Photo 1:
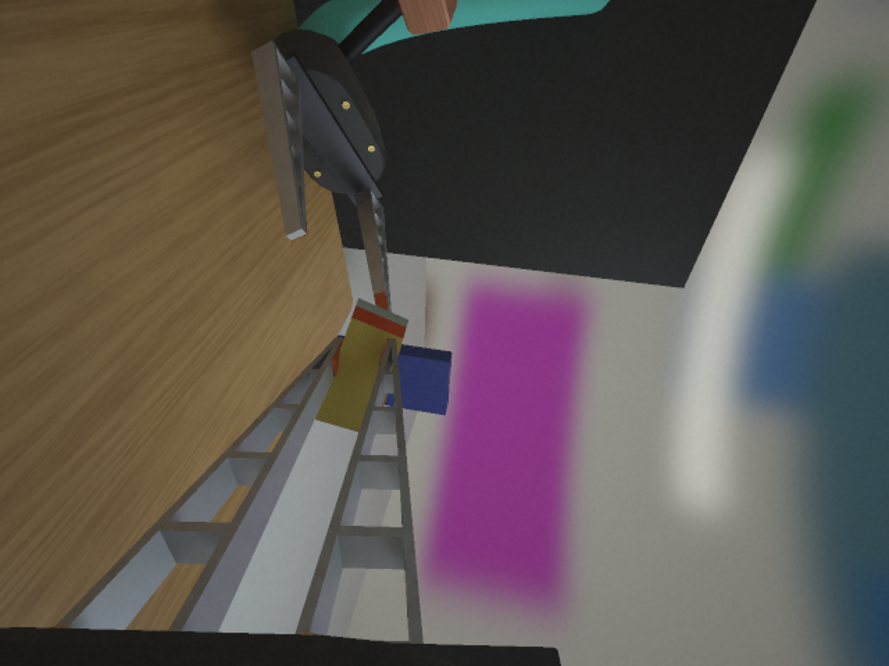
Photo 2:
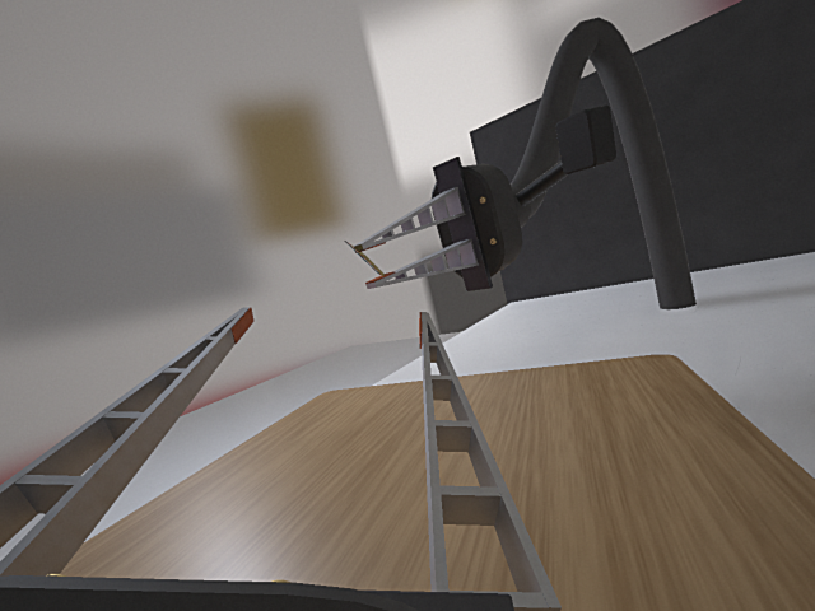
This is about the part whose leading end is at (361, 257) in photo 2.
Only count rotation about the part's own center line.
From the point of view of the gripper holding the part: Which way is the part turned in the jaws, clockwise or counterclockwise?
clockwise

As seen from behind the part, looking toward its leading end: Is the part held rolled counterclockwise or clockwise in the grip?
clockwise

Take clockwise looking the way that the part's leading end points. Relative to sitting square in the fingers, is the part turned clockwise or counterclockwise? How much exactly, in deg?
clockwise, 29°
